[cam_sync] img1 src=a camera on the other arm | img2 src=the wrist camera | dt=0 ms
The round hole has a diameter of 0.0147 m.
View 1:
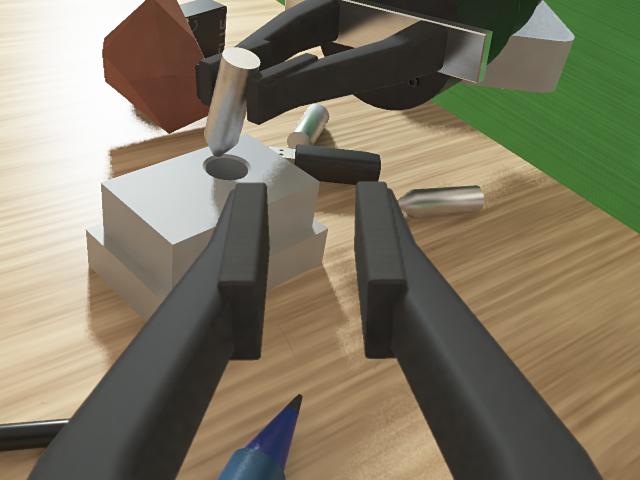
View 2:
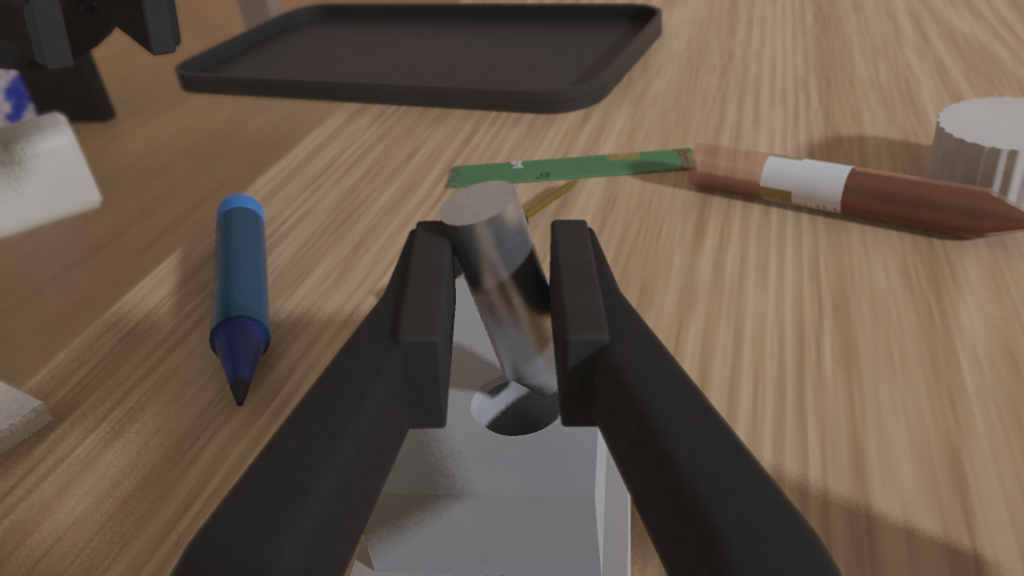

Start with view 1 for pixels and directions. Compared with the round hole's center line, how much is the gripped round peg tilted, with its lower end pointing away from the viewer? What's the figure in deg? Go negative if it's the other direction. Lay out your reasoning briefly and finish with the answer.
Lower end at x=217, y=153
30 mm back along its center line: x=235, y=79
If it were straight, that would be at x=222, y=72
The difference has a component of 4.2 px toward the viewer
At about 1.36 px/mm, that's 4.2 / 1.36 = 3.1 mm
Its tail end leans asin(3.1 / 30) = 6° that way, so its lower end points away from the viewer
Answer: 6
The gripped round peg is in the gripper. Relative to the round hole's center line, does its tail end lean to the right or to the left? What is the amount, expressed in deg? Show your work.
Lower end at x=217, y=153
30 mm back along its center line: x=235, y=79
If it were straight, that would be at x=222, y=72
The difference has a component of 14.4 px to the right
At about 3.17 px/mm, that's 14.4 / 3.17 = 4.5 mm
Its tail end leans asin(4.5 / 30) = 9° that way, so its lower end points to the left
Answer: right, 9°
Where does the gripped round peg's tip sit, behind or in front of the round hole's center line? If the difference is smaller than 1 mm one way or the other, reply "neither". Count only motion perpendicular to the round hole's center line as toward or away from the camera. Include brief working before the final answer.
View 1: lower end at x=217, y=153, round hole at x=227, y=166
View 2: lower end at x=546, y=388, round hole at x=518, y=402
Let g be the gap along the axis, d the offset away from view 1's camera, and s the offset to the right in view 1
s ≈ -3.7 mm
In view 1 it looks 4.3 mm out along the axis: 0.85 g + 0.53 d = 4.3
In view 2 it looks 1.6 mm out along the axis: 0.75 g - 0.52 d - 0.4 s = 1.6
Solving: g = 2.7 mm, d = 3.7 mm
Answer: behind
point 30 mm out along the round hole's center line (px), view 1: x=232, y=87
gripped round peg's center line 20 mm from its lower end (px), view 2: x=513, y=297
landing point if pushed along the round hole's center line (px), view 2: x=548, y=400
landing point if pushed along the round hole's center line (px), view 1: x=216, y=160
